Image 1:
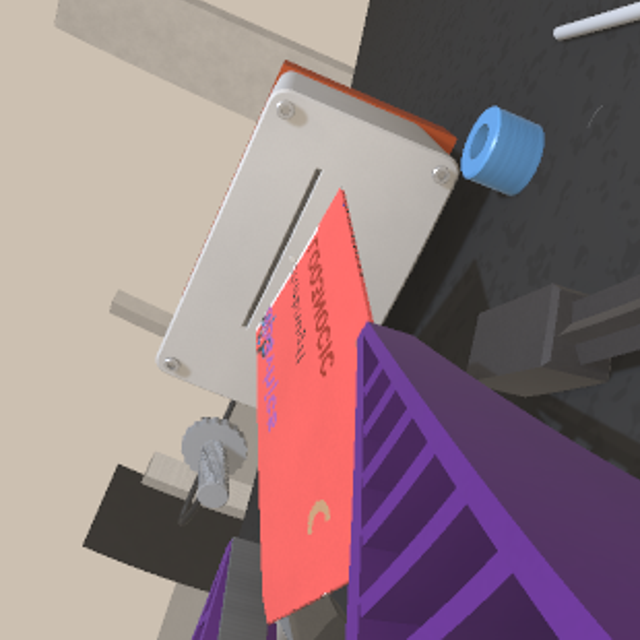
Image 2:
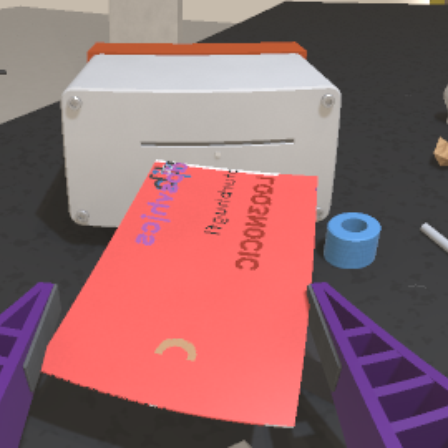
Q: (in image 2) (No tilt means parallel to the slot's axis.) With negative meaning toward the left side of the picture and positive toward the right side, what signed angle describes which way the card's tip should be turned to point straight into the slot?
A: -17°

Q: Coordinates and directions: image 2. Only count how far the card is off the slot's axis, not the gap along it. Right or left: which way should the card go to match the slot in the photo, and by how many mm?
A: Left, 3.8 mm

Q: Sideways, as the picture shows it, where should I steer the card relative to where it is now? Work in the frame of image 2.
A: Further left

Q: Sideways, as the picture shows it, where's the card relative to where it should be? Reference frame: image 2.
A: Too far right

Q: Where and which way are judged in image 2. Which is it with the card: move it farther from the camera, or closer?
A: Move it closer to the camera, 4.2 mm.

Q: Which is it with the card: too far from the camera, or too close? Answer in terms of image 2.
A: Too far from the camera, 4.2 mm.

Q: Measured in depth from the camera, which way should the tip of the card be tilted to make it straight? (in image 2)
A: Away from the camera

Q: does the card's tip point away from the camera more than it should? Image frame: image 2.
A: no

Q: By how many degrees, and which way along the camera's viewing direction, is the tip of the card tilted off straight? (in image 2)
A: 8° toward the camera
